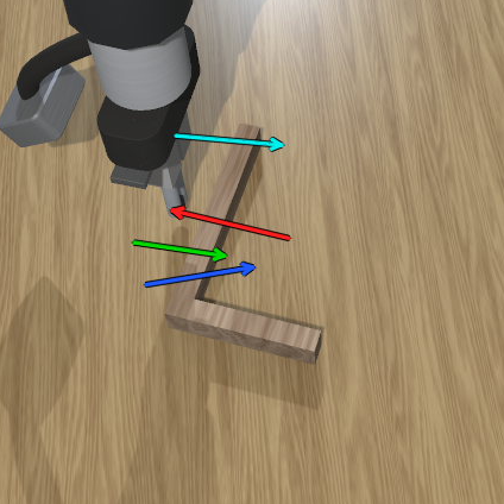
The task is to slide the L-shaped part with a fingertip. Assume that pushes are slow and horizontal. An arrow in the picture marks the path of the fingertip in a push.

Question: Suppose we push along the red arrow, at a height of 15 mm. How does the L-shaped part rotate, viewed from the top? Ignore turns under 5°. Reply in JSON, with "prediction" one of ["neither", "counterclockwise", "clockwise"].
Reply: {"prediction": "counterclockwise"}
